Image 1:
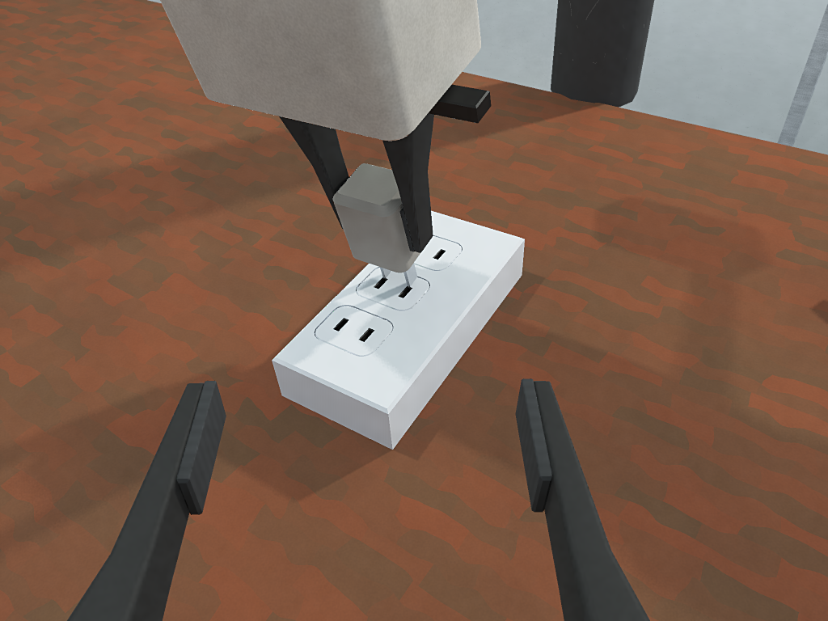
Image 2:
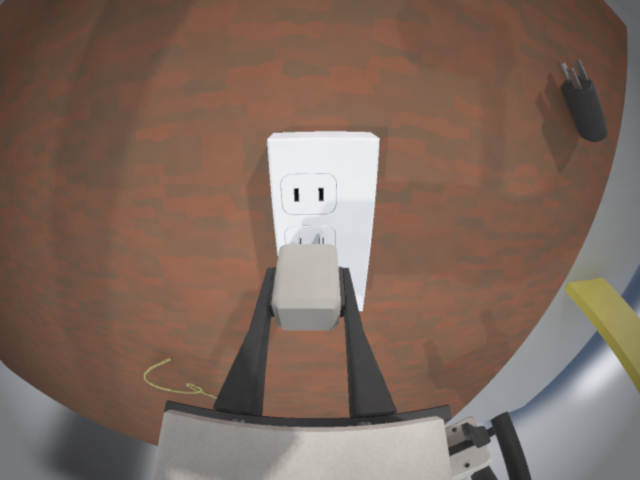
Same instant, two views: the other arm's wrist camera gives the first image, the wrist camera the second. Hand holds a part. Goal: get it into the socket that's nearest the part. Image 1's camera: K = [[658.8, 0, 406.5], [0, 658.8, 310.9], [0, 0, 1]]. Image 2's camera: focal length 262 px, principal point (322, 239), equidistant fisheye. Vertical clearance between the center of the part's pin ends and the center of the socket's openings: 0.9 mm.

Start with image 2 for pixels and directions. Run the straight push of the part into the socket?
Not yet. Tilt the part's tail end 11° to the near side, pivoting on its tip. Shift the part 6.3 mm to the far side. Then guide it straight in.

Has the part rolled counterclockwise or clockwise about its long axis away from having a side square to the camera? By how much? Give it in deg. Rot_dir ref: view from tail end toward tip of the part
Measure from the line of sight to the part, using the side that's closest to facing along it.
Counterclockwise, 4°
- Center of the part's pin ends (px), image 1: (400, 277)
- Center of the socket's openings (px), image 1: (392, 287)
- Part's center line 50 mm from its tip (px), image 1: (375, 192)
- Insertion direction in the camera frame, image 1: [0.06, 0.73, 0.68]
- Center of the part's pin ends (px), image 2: (309, 234)
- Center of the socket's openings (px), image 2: (310, 243)
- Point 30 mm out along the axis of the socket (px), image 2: (310, 276)
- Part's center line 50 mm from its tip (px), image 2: (306, 312)
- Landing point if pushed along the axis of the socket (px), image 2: (309, 233)
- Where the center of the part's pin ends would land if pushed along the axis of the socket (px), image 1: (400, 279)
